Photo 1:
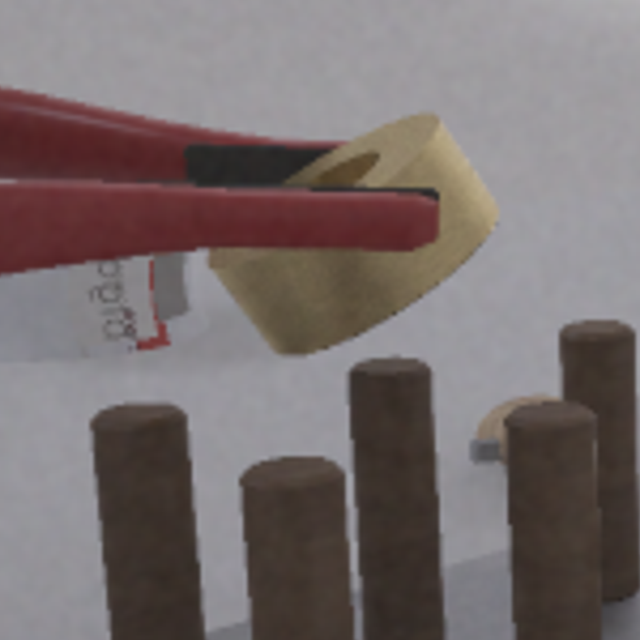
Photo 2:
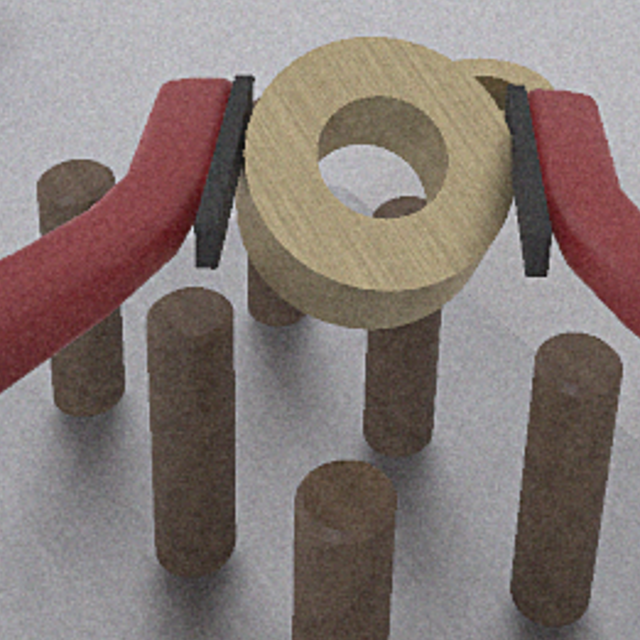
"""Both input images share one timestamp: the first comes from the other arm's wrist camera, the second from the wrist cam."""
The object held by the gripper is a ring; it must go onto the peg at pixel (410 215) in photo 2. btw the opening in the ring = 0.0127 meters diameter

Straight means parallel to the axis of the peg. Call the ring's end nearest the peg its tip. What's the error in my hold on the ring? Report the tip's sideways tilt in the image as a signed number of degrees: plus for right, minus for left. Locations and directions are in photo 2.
-9°
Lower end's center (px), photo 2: (365, 201)
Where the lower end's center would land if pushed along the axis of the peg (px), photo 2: (361, 303)
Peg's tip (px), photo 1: (549, 410)
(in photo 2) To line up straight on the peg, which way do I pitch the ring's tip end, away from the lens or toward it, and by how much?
Toward the lens, 30°
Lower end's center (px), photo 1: (387, 277)
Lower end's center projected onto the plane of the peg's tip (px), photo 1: (394, 403)
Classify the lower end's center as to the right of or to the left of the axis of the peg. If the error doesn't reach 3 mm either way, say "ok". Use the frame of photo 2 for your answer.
Left
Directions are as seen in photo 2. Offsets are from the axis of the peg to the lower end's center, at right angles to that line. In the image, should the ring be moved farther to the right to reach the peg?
Yes
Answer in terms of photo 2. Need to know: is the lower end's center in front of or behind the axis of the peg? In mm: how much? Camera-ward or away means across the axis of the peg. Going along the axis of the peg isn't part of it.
16 mm in front
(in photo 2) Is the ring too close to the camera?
Yes.
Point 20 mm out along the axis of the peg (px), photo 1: (542, 213)
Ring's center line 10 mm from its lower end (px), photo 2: (382, 159)
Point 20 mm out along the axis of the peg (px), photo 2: (418, 67)
